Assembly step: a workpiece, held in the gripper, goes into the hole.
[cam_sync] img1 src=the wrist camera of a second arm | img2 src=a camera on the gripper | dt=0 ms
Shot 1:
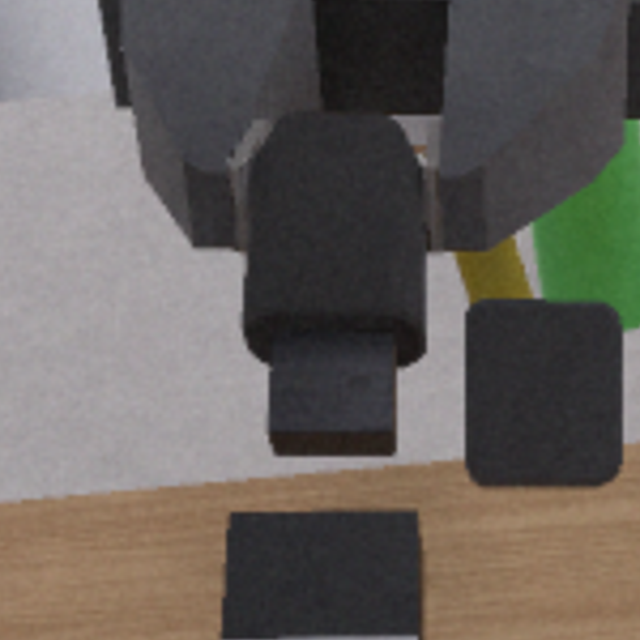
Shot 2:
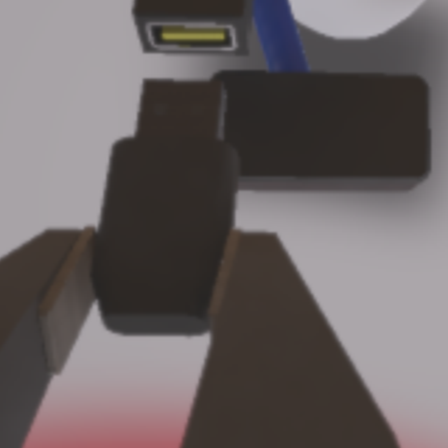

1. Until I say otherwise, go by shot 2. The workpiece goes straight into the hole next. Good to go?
Yes. It's lined up and straight, so push it straight in.

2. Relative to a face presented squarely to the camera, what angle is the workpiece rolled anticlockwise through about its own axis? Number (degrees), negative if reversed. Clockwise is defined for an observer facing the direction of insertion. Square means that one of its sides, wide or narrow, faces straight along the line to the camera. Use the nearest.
12.8
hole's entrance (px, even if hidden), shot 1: x=330, y=534
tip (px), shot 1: x=332, y=444
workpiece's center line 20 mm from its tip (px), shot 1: x=337, y=279
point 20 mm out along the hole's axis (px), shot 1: x=335, y=359
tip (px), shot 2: x=185, y=87
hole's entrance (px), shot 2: x=191, y=36
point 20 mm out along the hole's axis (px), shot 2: x=178, y=142
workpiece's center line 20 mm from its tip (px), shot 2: x=170, y=201
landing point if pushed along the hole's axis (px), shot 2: x=191, y=36
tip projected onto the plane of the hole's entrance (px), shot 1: x=330, y=534
